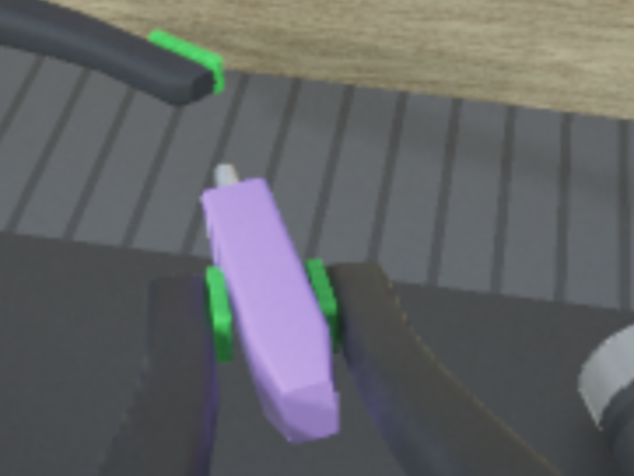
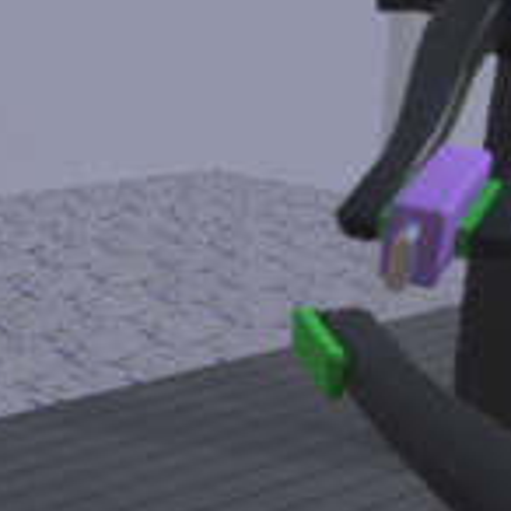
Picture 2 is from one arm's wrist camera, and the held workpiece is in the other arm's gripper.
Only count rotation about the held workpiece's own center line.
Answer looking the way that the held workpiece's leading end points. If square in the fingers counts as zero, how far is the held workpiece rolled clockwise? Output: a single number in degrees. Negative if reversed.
-6

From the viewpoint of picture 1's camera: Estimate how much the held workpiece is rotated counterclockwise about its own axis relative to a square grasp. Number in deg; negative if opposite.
6

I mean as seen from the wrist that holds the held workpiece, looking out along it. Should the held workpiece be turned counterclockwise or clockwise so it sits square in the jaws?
clockwise

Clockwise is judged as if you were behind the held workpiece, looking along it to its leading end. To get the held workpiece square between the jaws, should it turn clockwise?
yes
